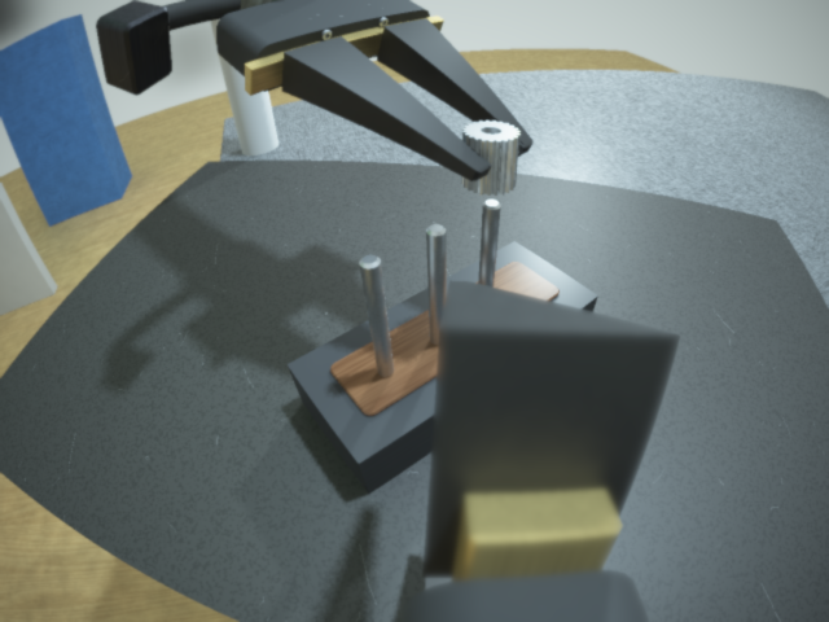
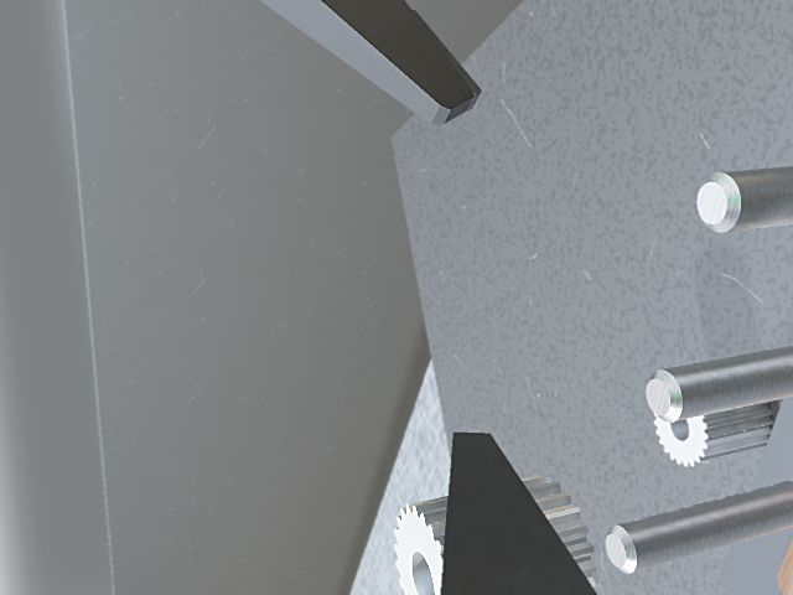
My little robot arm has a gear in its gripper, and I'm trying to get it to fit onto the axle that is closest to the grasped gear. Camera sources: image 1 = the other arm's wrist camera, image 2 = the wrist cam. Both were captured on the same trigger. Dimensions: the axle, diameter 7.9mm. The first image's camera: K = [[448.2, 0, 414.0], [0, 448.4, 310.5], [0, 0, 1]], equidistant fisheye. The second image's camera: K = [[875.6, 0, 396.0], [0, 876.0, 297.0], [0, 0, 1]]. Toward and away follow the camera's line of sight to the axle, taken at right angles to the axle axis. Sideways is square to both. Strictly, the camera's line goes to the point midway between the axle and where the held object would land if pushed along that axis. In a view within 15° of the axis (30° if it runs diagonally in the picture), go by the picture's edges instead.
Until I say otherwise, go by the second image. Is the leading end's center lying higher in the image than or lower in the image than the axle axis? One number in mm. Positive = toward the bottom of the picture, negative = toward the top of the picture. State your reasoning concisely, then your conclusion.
Leading end at [555, 545], axle at [615, 550]
Gap along the axis ≈ 11.7 mm
Pushed straight on, it lands at [616, 529]
Its miss has a component of 20.6 px toward the top of the picture
Scale that way ≈ 6.35 px/mm
Offset = 20.6 / 6.35 = 3.2 mm
=> -3.2

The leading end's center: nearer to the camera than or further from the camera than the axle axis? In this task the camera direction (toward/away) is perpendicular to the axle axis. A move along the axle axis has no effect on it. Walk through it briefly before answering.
The second image: leading end at [555, 545], axle at [615, 550]
The first image: leading end at [488, 182], axle at [491, 202]
Let g be the gap along the axis, d the offset away from the second image's camera, and s the offset downward in the second image
s ≈ -3.3 mm
In the second image it looks 8.8 mm out along the axis: 0.85 g + 0.52 d + 0.01 s = 8.8
In the first image it looks -1.7 mm across the axis (right is positive): 0.99 d - 0.14 s = -1.7
Solving: g = 11.7 mm, d = -2.2 mm
=> Nearer

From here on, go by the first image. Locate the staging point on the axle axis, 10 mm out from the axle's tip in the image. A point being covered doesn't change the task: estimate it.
[493, 182]

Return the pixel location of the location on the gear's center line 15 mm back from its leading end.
[490, 149]

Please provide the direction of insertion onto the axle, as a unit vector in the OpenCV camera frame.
[0.05, 0.72, 0.70]

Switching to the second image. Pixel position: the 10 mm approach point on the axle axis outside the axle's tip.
[564, 564]

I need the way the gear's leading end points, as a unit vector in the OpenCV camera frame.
[0.92, -0.12, 0.36]

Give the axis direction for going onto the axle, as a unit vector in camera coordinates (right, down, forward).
[0.92, -0.12, 0.36]

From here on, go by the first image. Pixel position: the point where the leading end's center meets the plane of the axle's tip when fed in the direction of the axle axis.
[487, 206]

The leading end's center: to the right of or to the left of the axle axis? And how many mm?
1.7 mm left

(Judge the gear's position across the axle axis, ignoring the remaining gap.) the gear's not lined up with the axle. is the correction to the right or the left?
to the right

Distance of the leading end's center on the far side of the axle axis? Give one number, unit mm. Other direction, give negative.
-3.5

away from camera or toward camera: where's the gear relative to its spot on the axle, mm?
toward camera, 3.5 mm
